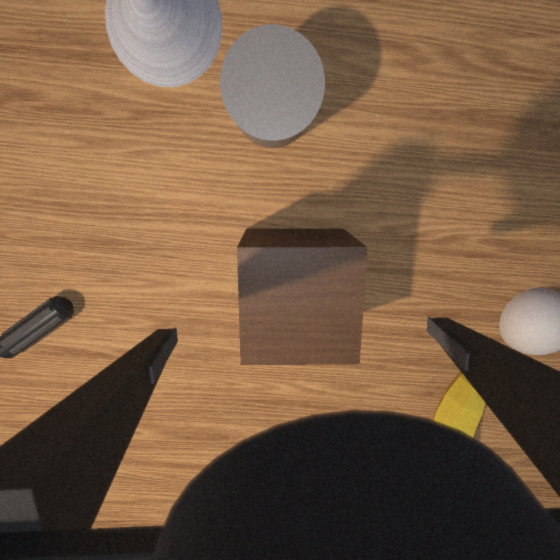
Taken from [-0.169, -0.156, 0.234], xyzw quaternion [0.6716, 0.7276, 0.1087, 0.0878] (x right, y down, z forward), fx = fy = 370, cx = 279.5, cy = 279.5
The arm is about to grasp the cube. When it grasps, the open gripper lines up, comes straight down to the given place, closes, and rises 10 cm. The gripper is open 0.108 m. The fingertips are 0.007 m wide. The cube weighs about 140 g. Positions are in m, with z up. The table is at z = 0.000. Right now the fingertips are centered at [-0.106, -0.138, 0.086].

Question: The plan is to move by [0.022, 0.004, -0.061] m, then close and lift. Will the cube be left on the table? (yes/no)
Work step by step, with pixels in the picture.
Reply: Open fingertips: [208, 326] and [386, 318]
Their height above the table: 0.025 m
Way in: clear.
The fingers overlap it by 0.036 m from their tips.
Width at the pads: 0.061 m
Once gripped, the pads press on it head-on.
Weight: about 140 g
Center of mass: [297, 289], 0.022 m horizontally from the middle of where it's gripped
The pads can hold that.
Answer: no

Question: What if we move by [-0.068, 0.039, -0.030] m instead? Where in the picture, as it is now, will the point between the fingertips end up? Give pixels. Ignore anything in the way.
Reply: [396, 173]

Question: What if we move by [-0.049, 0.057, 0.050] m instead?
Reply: [544, 250]

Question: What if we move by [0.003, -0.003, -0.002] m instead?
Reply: [293, 333]

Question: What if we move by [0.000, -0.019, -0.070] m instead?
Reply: [262, 280]
